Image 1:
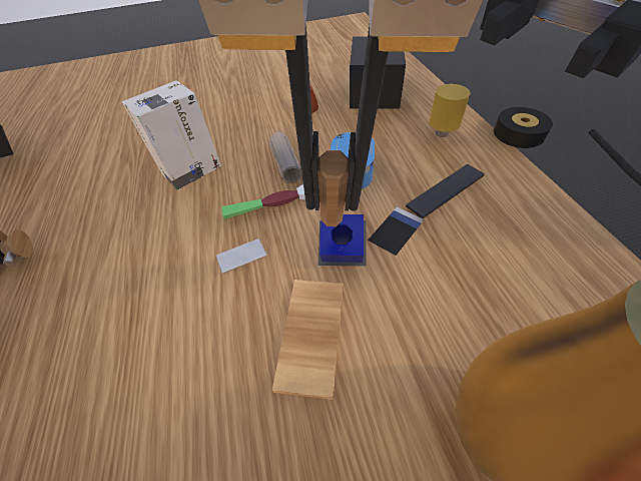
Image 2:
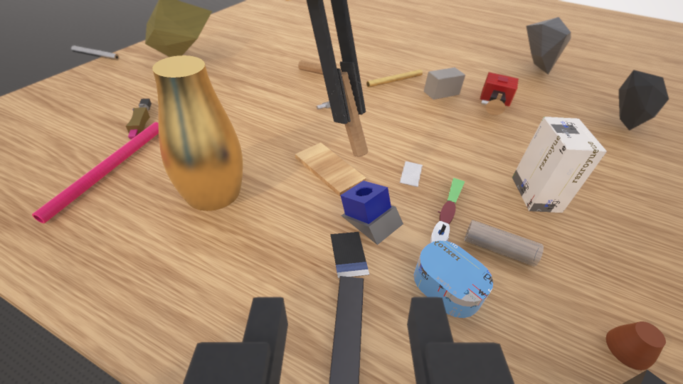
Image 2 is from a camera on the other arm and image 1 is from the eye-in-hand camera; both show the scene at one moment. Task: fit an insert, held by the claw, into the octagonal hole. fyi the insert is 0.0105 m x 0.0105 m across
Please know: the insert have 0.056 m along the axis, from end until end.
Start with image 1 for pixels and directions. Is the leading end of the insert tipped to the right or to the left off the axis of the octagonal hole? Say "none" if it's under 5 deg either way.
none
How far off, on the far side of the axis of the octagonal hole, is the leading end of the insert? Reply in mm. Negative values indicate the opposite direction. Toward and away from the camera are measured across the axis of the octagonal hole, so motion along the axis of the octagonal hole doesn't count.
0.5
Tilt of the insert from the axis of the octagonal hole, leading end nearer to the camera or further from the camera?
Further
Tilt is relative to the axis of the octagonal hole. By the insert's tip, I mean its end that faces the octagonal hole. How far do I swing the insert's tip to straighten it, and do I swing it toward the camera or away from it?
2°, toward the camera
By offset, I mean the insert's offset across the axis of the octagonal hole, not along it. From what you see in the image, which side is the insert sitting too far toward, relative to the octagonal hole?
The left
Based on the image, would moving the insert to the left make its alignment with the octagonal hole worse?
Yes
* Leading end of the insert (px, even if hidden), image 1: (331, 217)
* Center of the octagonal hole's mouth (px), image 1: (341, 234)
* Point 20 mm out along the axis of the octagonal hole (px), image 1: (341, 222)
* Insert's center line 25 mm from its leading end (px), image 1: (332, 198)
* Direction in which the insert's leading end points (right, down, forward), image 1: [0.02, 0.25, 0.97]
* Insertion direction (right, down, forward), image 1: [0.08, 0.28, 0.96]
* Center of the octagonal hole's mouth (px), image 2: (363, 191)
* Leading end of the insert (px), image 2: (361, 153)
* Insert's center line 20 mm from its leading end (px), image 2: (353, 127)
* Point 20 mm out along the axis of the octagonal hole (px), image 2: (358, 166)
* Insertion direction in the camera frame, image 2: [0.21, 0.86, 0.46]
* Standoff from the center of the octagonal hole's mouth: 28.1 mm
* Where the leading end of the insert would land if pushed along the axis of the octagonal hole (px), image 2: (368, 188)
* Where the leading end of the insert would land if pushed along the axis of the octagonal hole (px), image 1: (333, 234)
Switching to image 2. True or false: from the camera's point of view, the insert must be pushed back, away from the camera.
False
